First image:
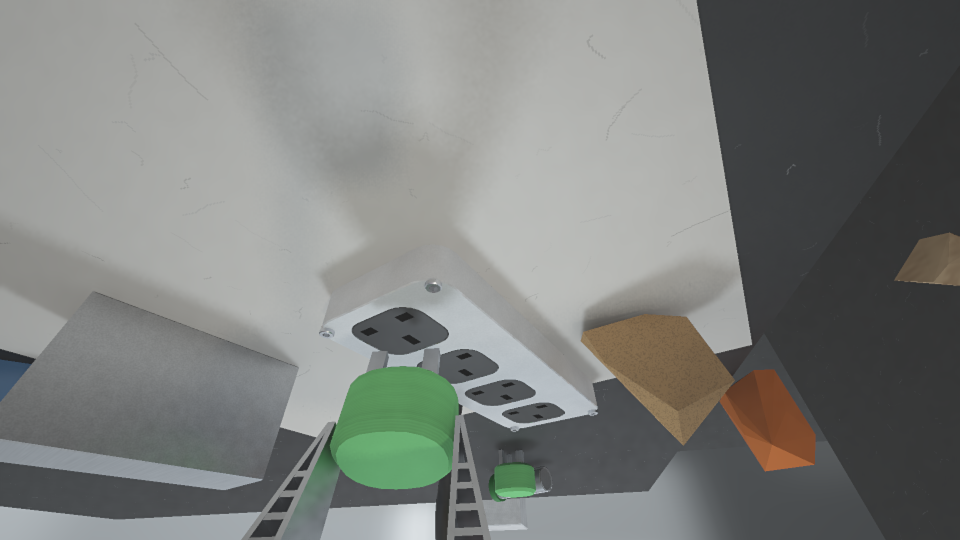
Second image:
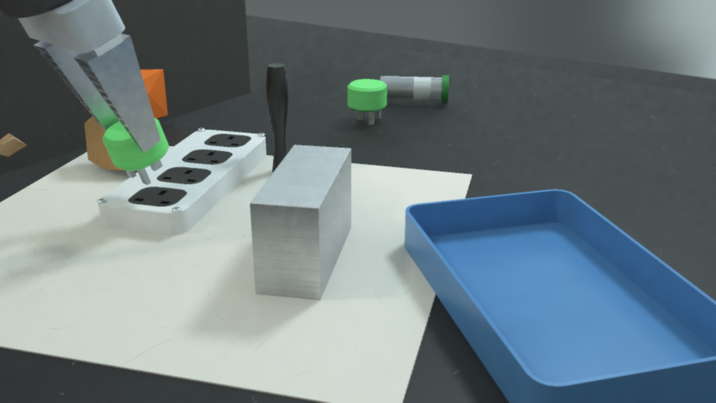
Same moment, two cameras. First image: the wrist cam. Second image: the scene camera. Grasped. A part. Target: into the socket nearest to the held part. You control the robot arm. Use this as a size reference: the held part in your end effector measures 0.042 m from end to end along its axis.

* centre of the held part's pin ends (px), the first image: (410, 367)
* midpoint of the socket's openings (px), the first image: (400, 333)
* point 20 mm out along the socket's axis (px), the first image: (395, 373)
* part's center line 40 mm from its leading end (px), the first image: (394, 457)
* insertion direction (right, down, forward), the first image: [-0.01, -0.77, 0.64]
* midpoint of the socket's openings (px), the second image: (157, 196)
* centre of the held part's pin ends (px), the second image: (149, 173)
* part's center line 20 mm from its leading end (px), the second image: (140, 151)
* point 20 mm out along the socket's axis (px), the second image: (155, 172)
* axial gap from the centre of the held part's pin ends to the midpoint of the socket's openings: 1.8 cm
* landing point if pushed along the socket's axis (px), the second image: (152, 194)
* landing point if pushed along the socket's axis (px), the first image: (414, 331)
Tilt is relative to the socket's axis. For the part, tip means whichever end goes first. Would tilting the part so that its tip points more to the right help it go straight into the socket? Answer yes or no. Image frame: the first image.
no
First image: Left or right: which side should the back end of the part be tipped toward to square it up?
Right
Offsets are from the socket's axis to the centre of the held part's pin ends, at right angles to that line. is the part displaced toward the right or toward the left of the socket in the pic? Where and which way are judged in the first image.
toward the right
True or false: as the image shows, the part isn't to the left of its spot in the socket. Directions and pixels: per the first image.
True
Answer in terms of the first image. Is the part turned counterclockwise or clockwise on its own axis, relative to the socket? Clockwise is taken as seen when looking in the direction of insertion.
clockwise
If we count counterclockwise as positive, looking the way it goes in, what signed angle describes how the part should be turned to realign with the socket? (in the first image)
31°
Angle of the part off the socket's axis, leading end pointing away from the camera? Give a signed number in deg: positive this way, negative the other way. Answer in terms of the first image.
16
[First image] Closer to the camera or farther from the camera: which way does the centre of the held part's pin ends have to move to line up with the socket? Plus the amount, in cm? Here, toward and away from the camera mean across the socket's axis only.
farther, 0.3 cm
